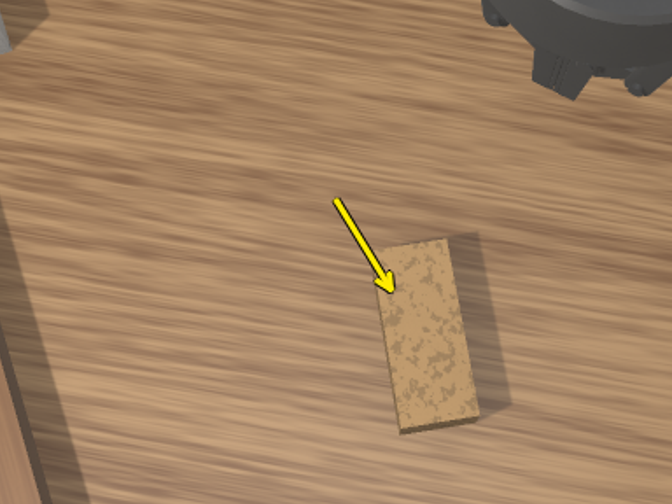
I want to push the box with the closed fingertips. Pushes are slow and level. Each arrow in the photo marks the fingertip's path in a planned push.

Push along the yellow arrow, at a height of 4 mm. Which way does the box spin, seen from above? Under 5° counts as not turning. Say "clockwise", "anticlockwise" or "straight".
straight

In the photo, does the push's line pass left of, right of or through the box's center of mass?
Through it

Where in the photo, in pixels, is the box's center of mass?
[423, 336]

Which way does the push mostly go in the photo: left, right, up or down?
down

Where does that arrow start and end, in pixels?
From [336, 200] to [390, 289]
